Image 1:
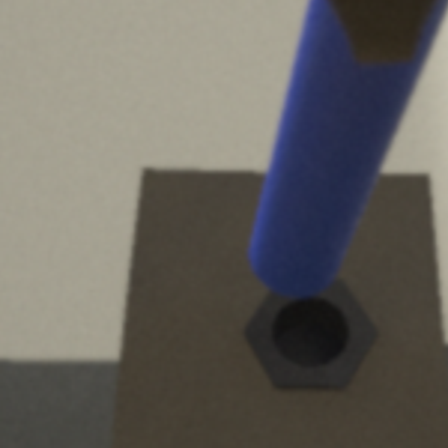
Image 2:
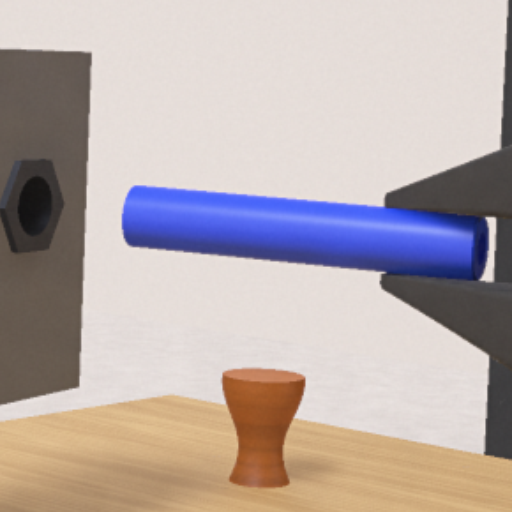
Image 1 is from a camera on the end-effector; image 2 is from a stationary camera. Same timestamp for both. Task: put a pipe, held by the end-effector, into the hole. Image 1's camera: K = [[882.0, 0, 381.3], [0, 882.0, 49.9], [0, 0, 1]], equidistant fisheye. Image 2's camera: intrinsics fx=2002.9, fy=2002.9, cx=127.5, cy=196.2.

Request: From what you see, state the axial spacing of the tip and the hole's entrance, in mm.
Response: 34 mm

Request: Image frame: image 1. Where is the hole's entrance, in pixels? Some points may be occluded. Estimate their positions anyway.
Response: x=310, y=331

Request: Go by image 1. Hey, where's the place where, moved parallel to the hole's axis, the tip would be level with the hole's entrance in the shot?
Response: x=294, y=330

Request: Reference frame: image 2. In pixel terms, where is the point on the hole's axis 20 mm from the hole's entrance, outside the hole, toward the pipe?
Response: x=96, y=211

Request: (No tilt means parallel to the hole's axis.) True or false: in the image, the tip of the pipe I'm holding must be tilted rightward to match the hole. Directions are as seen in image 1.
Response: True

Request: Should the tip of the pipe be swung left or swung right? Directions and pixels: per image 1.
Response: It should be swung right.

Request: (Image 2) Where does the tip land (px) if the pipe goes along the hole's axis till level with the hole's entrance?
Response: x=28, y=206

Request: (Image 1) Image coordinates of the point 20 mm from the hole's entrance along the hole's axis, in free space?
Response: x=312, y=291

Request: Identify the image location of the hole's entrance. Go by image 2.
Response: x=35, y=206

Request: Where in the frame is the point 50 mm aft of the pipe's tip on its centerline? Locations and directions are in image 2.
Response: x=314, y=233

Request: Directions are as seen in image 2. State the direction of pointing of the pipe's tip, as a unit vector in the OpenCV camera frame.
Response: [-0.91, -0.08, 0.40]

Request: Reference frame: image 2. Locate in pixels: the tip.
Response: x=134, y=215

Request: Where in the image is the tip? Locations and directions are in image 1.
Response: x=294, y=256

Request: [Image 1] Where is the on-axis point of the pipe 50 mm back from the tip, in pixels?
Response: x=349, y=88

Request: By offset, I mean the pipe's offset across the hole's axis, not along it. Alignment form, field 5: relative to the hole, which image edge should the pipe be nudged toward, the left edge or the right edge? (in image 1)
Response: Right edge

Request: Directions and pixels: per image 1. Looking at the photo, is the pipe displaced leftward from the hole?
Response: Yes

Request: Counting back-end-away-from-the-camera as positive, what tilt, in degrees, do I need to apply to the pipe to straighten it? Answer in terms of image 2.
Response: -8 degrees

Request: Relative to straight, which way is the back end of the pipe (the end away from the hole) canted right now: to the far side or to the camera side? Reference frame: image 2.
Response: Far side
